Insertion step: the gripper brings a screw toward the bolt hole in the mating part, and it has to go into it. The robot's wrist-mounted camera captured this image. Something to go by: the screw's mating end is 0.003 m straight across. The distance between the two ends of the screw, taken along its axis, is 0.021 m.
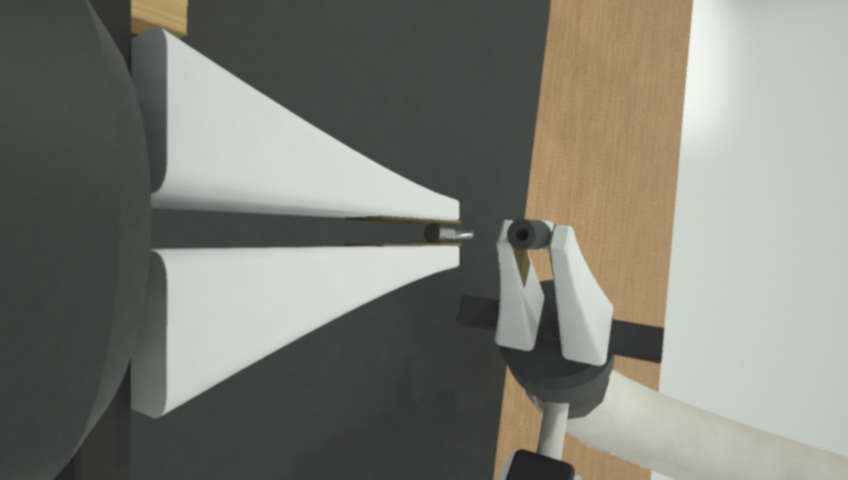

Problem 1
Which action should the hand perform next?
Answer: Move the screw 6.9 mm toward the camera. Then guide it straight in.

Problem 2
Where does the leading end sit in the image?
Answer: x=468, y=234

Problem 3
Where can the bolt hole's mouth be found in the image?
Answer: x=520, y=234

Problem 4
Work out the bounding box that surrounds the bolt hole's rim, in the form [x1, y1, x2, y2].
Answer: [514, 227, 527, 241]

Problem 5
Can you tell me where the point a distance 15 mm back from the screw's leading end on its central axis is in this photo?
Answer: x=443, y=233

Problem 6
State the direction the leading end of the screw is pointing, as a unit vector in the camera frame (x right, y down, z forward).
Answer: [0.55, 0.00, 0.84]

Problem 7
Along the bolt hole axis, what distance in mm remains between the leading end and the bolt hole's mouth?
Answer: 23.2 mm

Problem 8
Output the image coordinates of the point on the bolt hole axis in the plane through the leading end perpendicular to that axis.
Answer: x=489, y=233

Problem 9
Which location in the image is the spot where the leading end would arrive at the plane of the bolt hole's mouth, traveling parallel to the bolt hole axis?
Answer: x=502, y=235
